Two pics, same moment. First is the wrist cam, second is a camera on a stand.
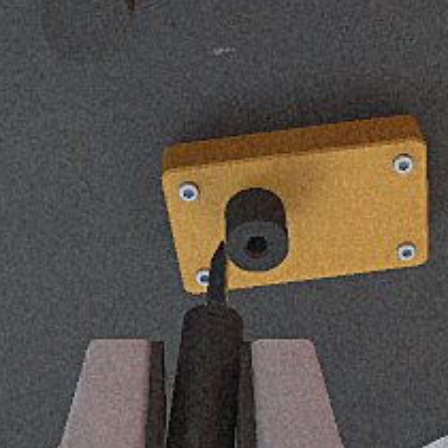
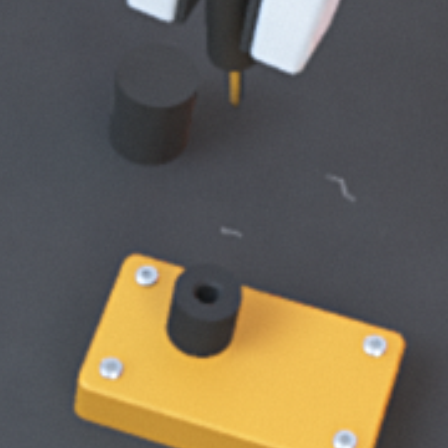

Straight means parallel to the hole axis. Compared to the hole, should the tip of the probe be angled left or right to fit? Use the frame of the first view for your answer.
Left.

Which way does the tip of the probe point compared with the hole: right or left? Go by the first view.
Right

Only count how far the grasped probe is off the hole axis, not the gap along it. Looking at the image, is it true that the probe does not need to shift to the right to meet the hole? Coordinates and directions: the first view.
No

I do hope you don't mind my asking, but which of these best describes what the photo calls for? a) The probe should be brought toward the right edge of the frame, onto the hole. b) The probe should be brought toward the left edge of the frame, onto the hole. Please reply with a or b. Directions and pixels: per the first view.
a

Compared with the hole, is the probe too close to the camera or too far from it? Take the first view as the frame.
Too close

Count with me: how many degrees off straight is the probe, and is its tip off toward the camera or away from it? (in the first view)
8.6 degrees, toward the camera.

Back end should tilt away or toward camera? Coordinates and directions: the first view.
toward
